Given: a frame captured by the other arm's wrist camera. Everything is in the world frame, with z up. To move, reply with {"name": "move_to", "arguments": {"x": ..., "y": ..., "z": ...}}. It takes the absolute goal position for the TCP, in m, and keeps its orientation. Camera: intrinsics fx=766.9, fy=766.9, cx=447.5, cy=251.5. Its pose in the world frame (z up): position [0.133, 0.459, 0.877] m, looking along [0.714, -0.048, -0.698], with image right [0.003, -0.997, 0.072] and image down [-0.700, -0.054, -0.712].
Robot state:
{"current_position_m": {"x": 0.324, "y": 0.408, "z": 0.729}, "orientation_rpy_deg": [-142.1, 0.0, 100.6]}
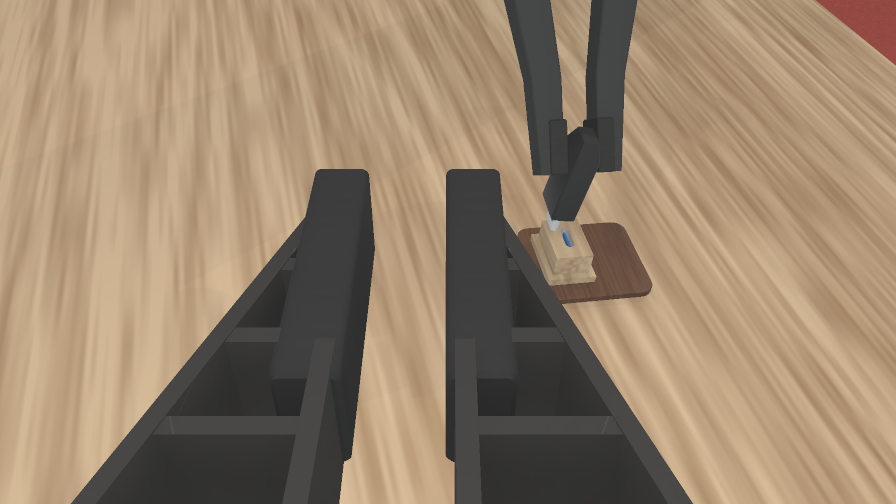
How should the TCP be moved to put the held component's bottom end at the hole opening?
{"name": "move_to", "arguments": {"x": 0.318, "y": 0.403, "z": 0.728}}

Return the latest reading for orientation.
[-142.1, 0.0, 100.6]

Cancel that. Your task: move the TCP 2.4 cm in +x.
{"name": "move_to", "arguments": {"x": 0.348, "y": 0.408, "z": 0.729}}
